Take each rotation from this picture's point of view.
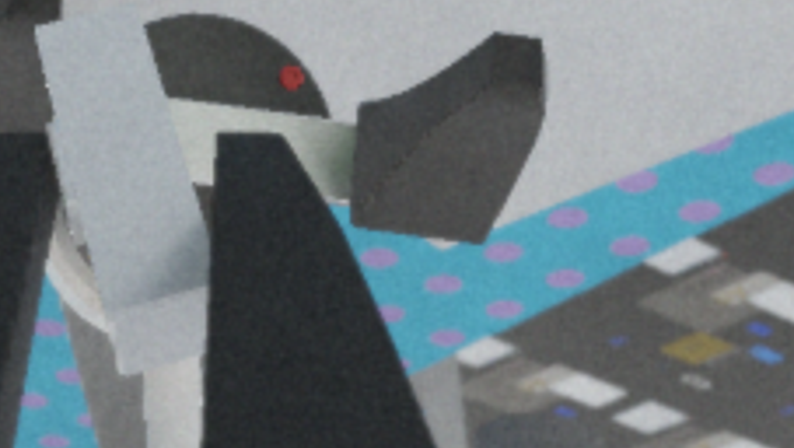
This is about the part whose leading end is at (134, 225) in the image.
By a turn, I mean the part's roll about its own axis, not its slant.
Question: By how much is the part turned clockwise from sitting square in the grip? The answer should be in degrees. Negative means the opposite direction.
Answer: -16.9
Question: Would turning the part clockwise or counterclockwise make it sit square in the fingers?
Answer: clockwise
